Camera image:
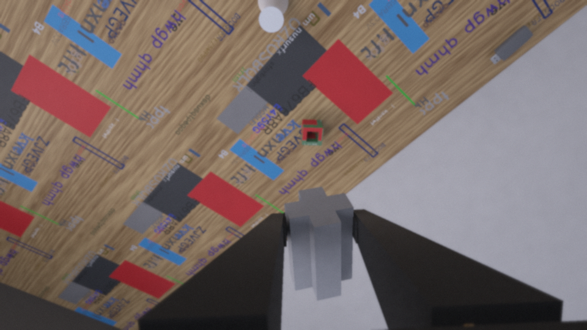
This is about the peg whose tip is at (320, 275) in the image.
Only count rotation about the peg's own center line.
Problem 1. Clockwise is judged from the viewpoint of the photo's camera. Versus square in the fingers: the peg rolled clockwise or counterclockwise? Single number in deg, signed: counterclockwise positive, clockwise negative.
11
